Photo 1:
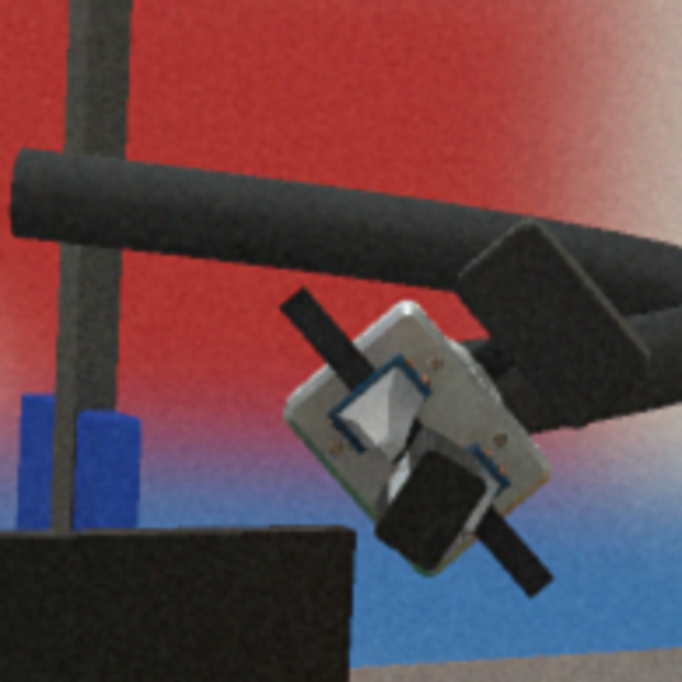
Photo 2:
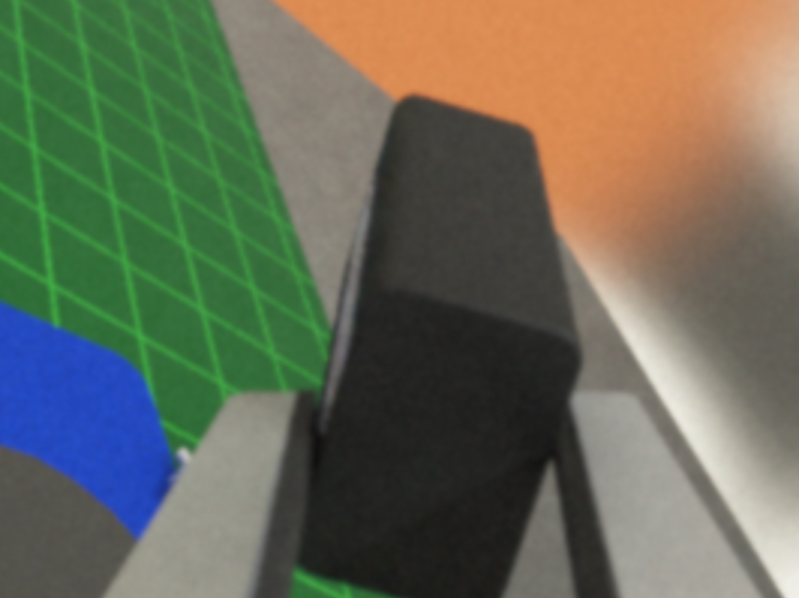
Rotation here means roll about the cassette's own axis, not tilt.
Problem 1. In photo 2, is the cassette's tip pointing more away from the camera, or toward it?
Away

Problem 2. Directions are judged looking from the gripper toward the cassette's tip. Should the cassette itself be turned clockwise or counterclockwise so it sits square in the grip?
Counterclockwise
